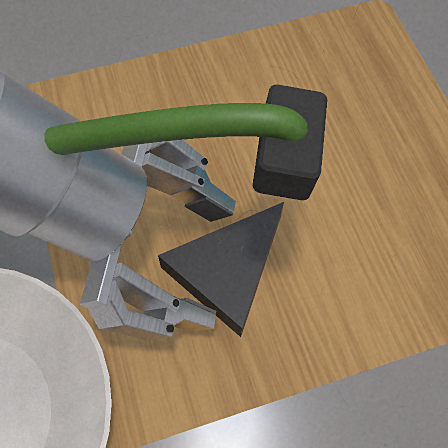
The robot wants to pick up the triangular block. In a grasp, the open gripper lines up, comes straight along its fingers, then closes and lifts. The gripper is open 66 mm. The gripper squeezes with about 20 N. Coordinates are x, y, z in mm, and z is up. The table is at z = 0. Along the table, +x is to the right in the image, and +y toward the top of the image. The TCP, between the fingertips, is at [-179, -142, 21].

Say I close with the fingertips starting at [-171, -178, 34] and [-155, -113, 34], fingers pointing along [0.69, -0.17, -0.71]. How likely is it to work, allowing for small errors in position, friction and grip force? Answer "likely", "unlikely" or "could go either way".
unlikely
